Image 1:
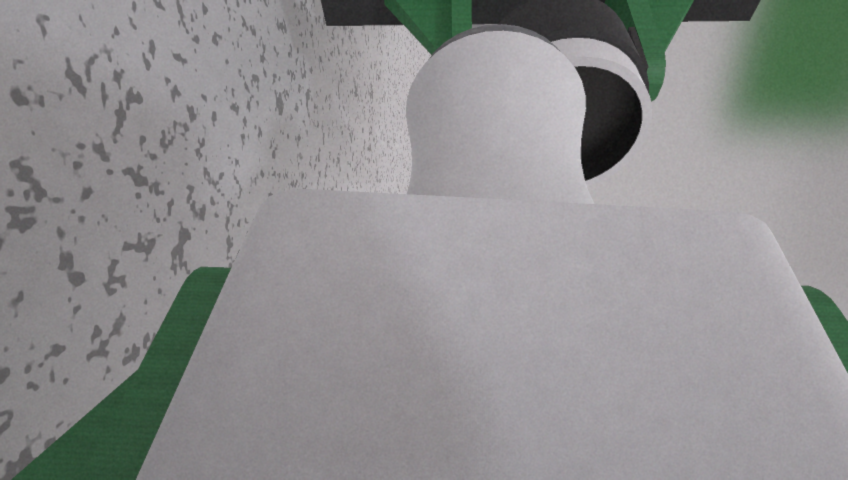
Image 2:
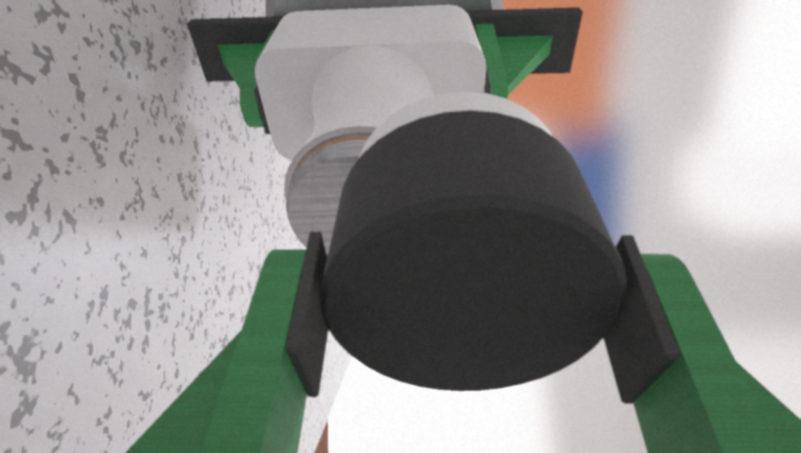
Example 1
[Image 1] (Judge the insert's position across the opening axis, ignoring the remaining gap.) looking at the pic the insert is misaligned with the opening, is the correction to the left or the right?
to the right

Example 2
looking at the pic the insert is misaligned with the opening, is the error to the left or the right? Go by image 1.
to the left

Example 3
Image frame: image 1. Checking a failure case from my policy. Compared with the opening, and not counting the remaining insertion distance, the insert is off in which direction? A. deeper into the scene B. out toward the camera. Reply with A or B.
B

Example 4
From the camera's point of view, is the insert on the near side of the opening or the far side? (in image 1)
The near side.

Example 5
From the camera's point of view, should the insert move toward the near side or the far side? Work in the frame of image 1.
Toward the far side.

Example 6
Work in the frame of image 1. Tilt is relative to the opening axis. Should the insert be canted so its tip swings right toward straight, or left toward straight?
Left

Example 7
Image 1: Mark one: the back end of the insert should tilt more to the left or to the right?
right

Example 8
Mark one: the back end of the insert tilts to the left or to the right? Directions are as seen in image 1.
left
